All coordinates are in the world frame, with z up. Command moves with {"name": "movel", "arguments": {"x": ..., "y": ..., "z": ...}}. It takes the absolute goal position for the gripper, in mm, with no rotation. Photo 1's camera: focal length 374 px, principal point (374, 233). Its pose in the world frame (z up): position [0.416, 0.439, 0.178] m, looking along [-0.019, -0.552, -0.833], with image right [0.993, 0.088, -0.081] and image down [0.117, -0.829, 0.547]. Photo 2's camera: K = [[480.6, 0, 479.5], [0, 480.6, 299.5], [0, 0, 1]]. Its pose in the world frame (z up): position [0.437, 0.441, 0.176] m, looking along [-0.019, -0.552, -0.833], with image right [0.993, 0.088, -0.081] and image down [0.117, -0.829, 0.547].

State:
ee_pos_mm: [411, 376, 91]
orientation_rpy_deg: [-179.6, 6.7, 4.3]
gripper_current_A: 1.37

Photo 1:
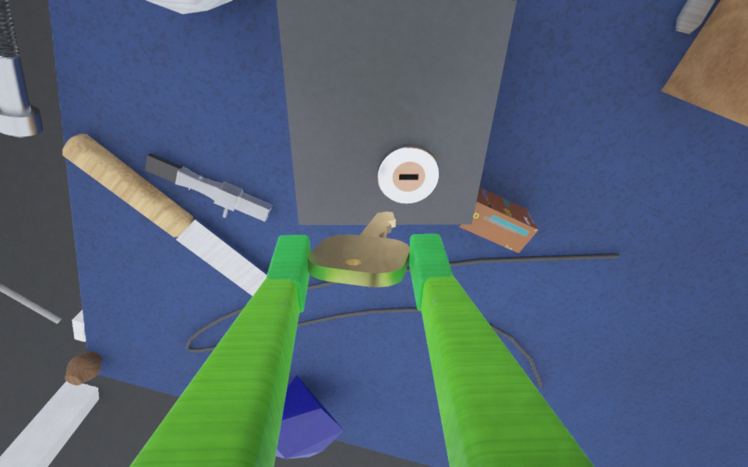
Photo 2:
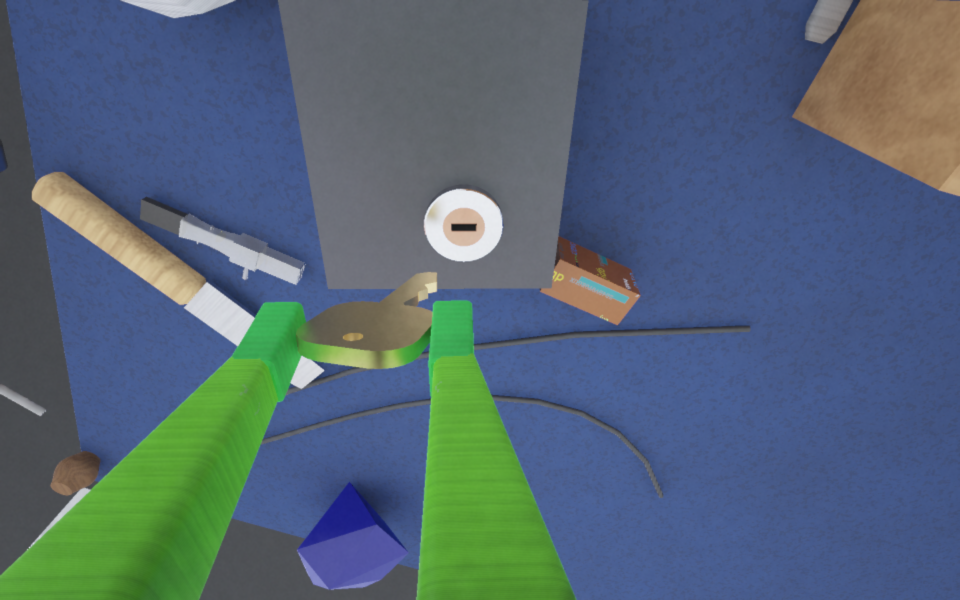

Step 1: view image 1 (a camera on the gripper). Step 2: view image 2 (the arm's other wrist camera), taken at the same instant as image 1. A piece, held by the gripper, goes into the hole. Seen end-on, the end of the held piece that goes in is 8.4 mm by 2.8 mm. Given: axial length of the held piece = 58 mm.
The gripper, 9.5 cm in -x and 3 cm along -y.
{"name": "movel", "arguments": {"x": 316, "y": 346, "z": 91}}
